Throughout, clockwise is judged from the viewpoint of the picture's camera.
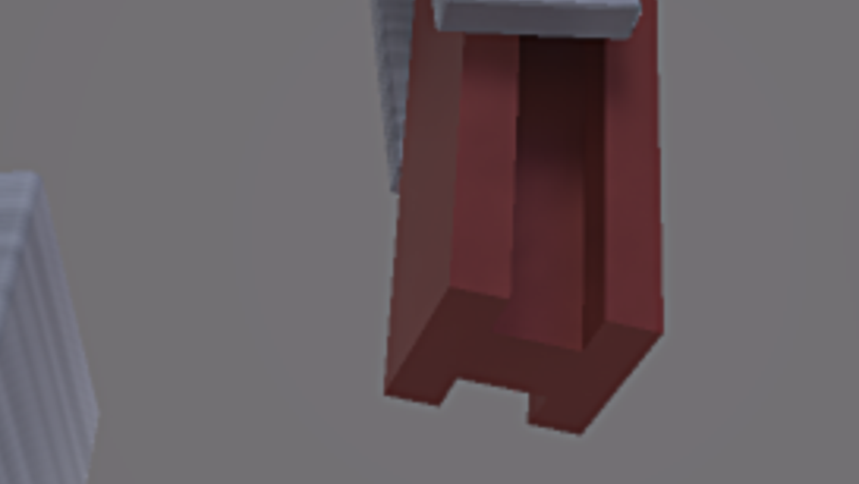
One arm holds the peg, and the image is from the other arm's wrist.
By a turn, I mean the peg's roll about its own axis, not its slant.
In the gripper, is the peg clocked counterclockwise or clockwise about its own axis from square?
clockwise

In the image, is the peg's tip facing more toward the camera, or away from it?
toward

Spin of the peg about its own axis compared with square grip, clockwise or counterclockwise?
clockwise
